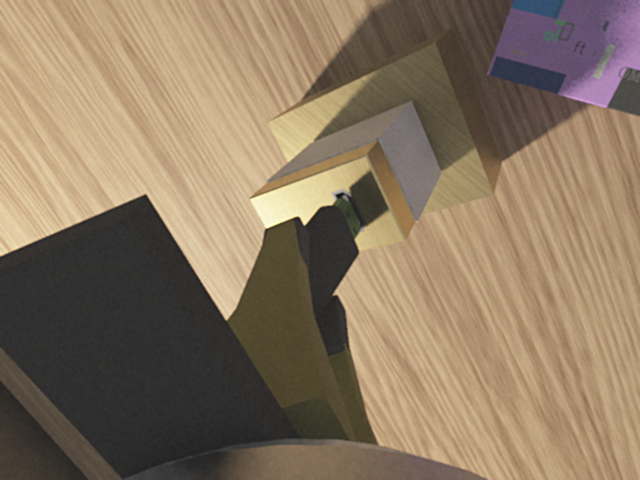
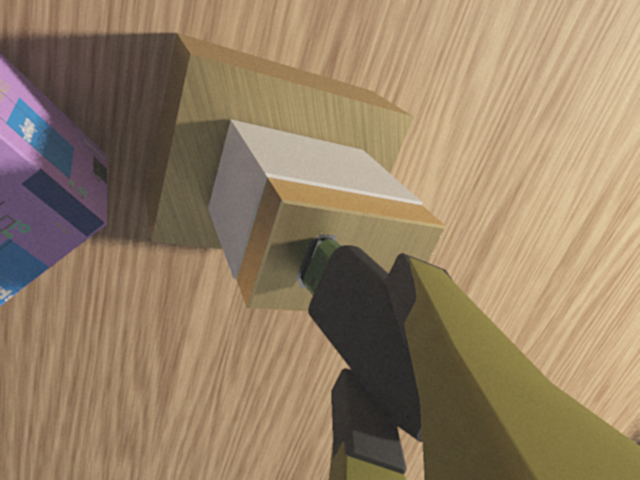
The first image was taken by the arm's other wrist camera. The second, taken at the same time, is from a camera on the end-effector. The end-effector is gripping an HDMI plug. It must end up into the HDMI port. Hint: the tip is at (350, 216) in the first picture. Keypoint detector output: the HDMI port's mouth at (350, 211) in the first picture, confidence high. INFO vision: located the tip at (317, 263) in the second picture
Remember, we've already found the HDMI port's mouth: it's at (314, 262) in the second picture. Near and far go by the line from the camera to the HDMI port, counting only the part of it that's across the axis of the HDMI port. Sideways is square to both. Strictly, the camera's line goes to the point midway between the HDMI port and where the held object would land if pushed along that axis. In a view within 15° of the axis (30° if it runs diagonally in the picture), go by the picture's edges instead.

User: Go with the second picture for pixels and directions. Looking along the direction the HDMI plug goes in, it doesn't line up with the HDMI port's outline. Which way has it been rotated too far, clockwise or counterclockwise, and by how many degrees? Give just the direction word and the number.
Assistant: clockwise 6
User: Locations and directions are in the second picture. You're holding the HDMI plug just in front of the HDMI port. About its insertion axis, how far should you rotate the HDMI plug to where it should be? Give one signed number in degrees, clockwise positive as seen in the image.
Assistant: -6°
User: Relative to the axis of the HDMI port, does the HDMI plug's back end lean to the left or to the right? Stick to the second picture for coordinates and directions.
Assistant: Right
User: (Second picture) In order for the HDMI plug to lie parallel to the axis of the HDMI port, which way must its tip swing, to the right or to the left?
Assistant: Right
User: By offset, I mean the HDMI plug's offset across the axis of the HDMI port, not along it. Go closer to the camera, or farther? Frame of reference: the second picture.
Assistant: Farther.
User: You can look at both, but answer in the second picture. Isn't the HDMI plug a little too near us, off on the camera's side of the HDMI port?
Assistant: Yes
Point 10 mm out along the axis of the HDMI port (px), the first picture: (339, 225)
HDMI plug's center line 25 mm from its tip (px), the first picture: (316, 262)
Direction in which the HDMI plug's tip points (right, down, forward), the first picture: [0.44, -0.57, 0.69]
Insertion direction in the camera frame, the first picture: [0.38, -0.50, 0.78]
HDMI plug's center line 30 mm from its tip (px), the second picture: (384, 335)
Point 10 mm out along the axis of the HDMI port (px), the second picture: (328, 284)
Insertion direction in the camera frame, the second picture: [-0.34, -0.51, 0.79]
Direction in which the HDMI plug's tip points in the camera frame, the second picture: [-0.45, -0.46, 0.77]
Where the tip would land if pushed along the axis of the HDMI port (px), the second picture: (314, 258)
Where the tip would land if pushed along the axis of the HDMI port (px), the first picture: (352, 213)
